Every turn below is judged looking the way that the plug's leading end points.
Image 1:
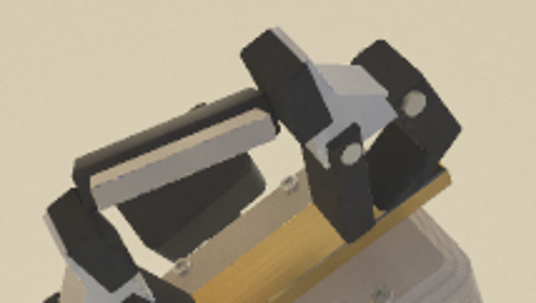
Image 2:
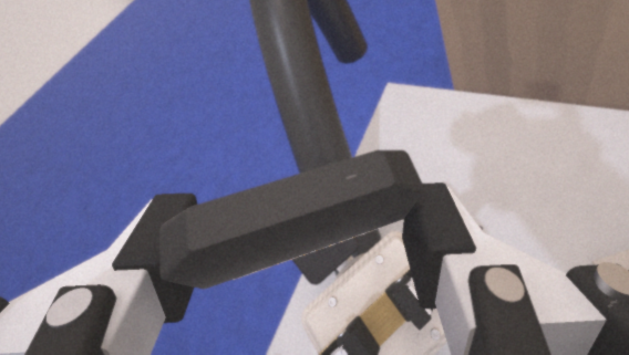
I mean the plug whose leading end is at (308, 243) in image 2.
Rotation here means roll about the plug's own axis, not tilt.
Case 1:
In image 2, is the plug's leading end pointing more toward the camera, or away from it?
Away
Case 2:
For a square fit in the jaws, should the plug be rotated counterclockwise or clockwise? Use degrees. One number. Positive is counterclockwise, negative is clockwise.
-16
